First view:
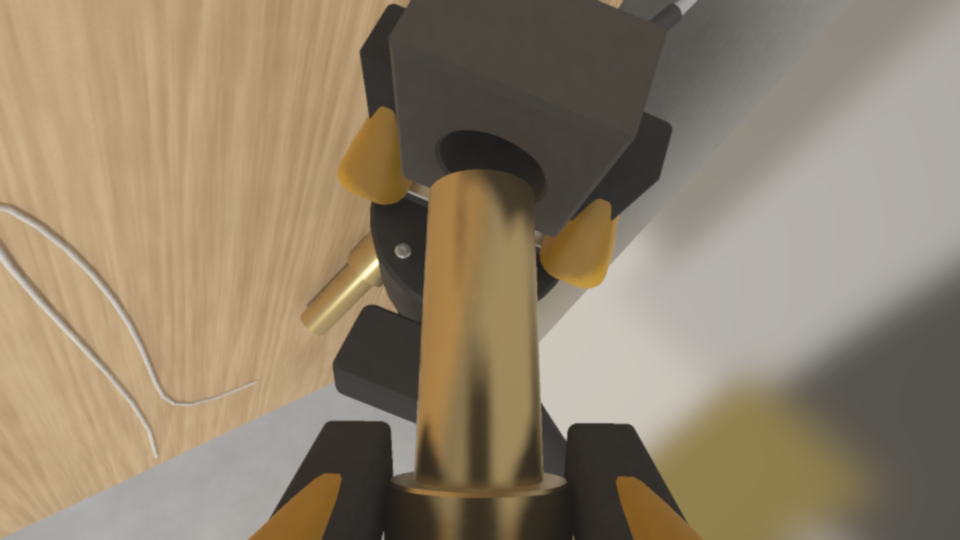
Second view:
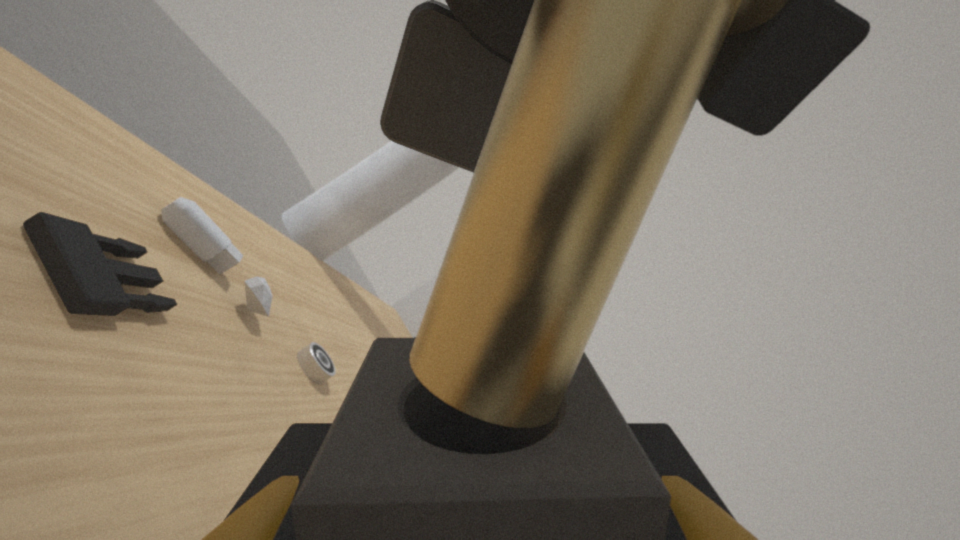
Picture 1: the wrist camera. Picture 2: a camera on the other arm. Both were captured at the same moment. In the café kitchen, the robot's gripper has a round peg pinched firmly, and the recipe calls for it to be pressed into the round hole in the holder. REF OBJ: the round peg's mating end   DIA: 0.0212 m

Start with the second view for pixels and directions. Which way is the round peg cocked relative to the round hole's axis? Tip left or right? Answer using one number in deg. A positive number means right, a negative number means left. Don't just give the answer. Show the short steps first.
Tip at [484, 377]
30 mm back along its center line: [568, 165]
If it were straight, that would be at [484, 150]
The difference has a component of 84.8 px right
At about 8.28 px/mm, that's 84.8 / 8.28 = 10.2 mm
Its tail end leans asin(10.2 / 30) = 20° that way, so its tip points left
=> -20
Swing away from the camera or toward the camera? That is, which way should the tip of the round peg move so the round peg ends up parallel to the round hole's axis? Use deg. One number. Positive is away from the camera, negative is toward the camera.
2
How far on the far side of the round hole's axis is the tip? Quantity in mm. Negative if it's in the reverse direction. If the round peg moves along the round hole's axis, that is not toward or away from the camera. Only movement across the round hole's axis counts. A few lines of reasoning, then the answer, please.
The second view: tip at [484, 377], round hole at [482, 398]
The first view: tip at [481, 197], round hole at [490, 172]
Let g be the gap along the axis, d the offset away from the second view's camera, and s the offset to the right in the second view
s ≈ 0.3 mm
In the second view it looks 2.8 mm out along the axis: 0.85 g + 0.53 d = 2.8
In the first view it looks 5.3 mm out along the axis: 0.86 g - 0.51 d - 0.01 s = 5.3
Solving: g = 4.8 mm, d = -2.4 mm
=> -2.4
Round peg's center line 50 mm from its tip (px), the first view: [478, 466]
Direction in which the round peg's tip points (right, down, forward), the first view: [0.01, -0.95, 0.32]
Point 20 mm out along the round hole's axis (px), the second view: [482, 265]
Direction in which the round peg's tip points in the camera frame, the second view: [-0.34, 0.92, 0.21]
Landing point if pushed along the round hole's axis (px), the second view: [484, 407]
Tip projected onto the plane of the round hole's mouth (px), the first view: [489, 178]
